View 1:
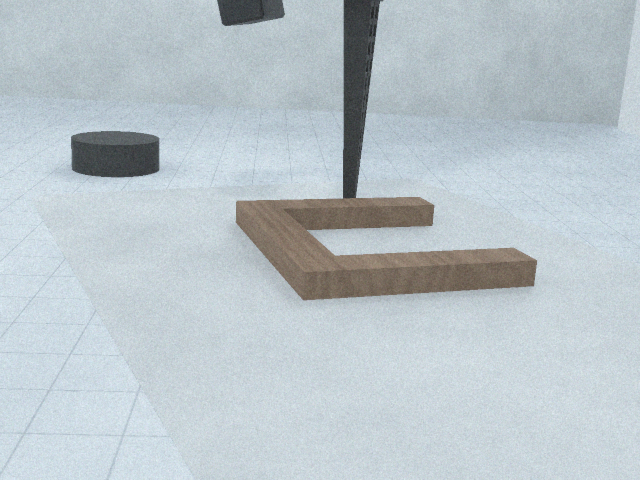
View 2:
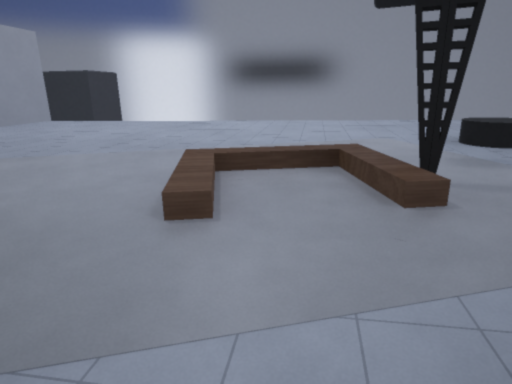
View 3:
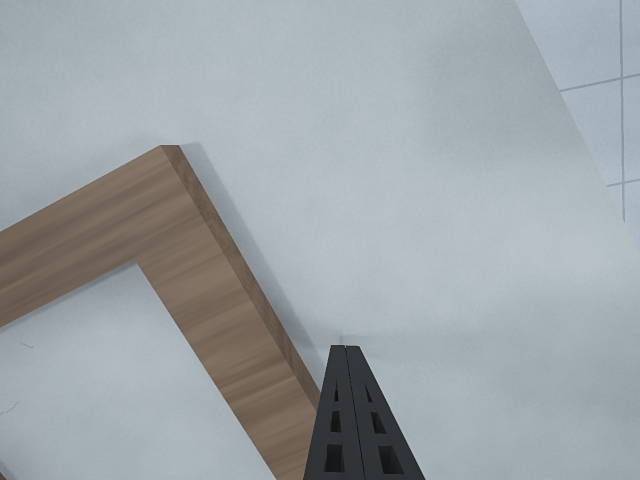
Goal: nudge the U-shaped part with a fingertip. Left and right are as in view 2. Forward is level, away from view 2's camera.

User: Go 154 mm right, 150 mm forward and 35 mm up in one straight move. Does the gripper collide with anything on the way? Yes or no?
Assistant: No
